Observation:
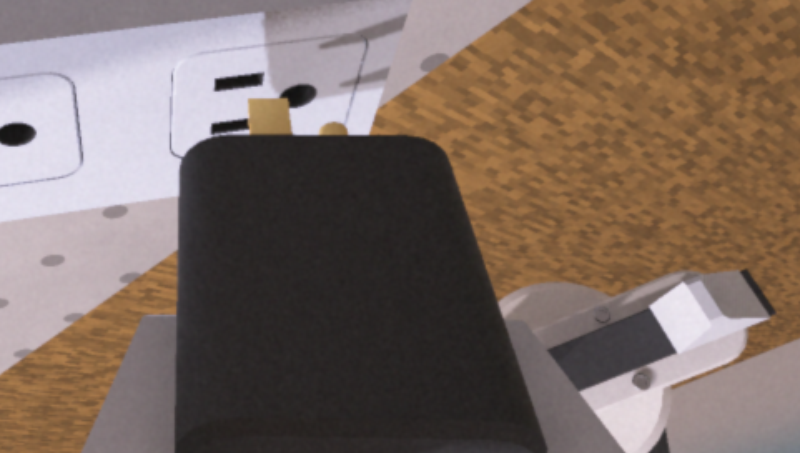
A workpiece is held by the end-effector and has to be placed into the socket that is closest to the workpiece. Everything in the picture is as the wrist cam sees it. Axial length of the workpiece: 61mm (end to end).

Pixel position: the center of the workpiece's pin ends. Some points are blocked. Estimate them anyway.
(296, 130)
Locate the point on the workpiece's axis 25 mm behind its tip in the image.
(313, 249)
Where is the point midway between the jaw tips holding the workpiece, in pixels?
(326, 337)
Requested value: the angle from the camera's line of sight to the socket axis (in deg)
55.4
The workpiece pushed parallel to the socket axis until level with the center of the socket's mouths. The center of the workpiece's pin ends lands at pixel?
(281, 84)
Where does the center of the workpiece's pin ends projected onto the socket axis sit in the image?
(279, 146)
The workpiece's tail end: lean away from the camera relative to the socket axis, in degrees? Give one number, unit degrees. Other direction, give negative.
-16.1
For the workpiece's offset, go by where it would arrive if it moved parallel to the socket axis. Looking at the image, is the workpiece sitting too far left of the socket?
No
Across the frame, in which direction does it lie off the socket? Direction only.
right
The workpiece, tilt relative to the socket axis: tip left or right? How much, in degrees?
6.9 deg right
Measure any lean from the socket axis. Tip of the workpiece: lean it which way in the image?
Left
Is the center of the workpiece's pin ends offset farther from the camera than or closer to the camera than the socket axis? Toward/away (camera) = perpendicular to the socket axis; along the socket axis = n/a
Closer
